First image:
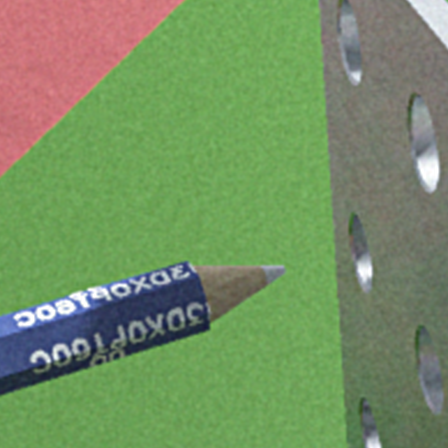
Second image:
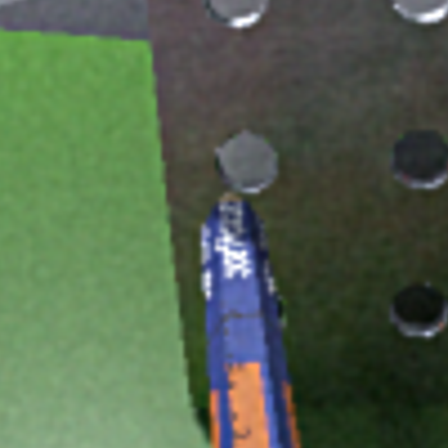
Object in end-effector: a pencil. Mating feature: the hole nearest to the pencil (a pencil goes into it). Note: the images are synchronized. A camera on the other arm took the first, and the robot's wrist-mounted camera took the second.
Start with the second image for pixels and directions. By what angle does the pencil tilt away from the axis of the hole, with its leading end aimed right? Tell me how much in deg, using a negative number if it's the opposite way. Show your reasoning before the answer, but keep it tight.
Leading end at [229, 193]
50 mm back along its center line: [246, 354]
If it were straight, that would be at [192, 341]
The difference has a component of 55.9 px right
At about 7.84 px/mm, that's 55.9 / 7.84 = 7.1 mm
Its rear end leans asin(7.1 / 50) = 8° that way, so its leading end points left
So: -8
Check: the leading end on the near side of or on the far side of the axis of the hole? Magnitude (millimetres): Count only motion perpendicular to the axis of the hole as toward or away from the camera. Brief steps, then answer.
The second image: leading end at [229, 193], hole at [246, 162]
The first image: leading end at [284, 269], hole at [360, 252]
Let g be the gap along the axis, d the offset away from the second image's camera, and s the offset to the right in the second image
s ≈ -1.5 mm
In the second image it looks 5.7 mm out along the axis: 0.36 g + 0.93 d + 0.01 s = 5.7
In the first image it looks 10.5 mm out along the axis: 0.98 g + 0.16 d - 0.15 s = 10.5
Solving: g = 10.1 mm, d = 2.2 mm
So: Far side, 2.2 mm
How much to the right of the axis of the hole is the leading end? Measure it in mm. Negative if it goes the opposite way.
-1.5
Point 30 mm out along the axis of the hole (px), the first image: [140, 292]
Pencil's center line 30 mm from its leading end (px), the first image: [71, 334]
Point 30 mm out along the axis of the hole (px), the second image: [229, 232]
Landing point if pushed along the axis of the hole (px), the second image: [235, 172]
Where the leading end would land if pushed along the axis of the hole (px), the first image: [356, 256]
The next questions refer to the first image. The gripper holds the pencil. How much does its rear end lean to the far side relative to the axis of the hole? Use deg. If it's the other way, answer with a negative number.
-5
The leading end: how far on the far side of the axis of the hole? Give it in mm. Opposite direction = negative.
2.6
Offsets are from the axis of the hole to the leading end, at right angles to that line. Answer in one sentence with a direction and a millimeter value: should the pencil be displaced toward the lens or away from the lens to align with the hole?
It should be displaced 2.6 mm toward the lens.
